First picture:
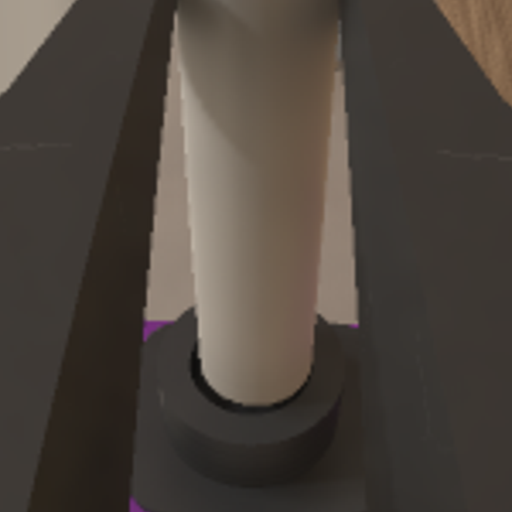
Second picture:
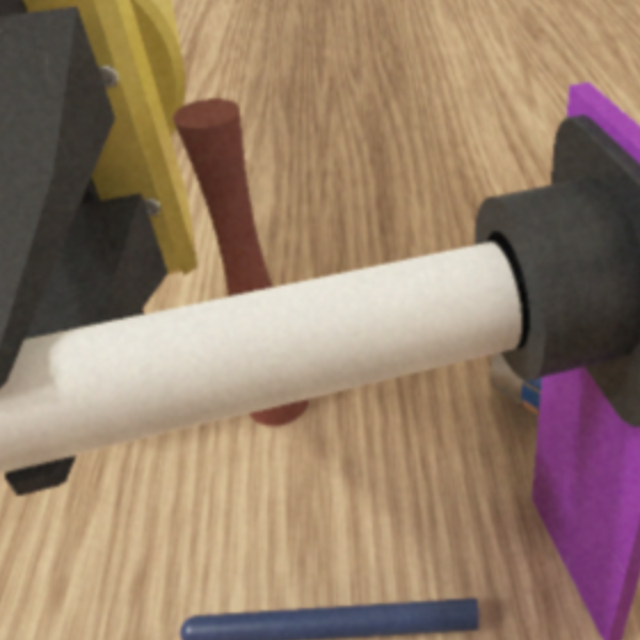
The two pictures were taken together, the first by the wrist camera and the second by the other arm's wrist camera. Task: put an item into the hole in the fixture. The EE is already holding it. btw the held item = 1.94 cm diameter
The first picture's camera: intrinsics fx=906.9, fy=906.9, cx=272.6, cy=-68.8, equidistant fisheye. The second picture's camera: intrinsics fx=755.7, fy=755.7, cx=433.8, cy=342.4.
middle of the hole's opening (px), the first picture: x=250, y=363
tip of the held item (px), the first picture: x=256, y=358
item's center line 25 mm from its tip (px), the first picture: x=256, y=274
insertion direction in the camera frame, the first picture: [-0.02, 0.86, 0.51]
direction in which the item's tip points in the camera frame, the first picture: [-0.02, 0.86, 0.51]
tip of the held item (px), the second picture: x=499, y=296
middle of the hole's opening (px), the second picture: x=506, y=290
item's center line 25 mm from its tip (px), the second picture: x=363, y=327
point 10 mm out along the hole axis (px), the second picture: x=453, y=302
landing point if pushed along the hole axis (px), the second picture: x=506, y=294
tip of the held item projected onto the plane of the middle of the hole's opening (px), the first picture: x=256, y=362
